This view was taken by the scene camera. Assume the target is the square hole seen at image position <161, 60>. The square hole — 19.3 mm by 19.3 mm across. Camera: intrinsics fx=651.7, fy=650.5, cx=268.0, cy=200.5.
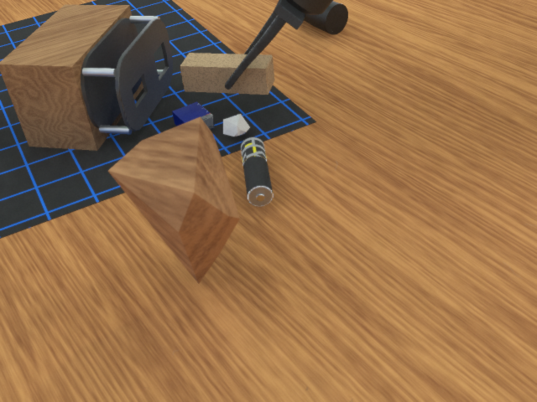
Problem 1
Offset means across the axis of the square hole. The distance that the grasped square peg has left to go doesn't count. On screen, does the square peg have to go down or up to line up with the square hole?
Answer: Up
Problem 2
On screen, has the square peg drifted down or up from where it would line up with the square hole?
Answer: Down
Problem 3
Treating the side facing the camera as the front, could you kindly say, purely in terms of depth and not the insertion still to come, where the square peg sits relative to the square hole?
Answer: In front of it
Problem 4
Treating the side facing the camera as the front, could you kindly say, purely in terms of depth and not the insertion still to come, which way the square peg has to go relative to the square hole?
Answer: Toward the back
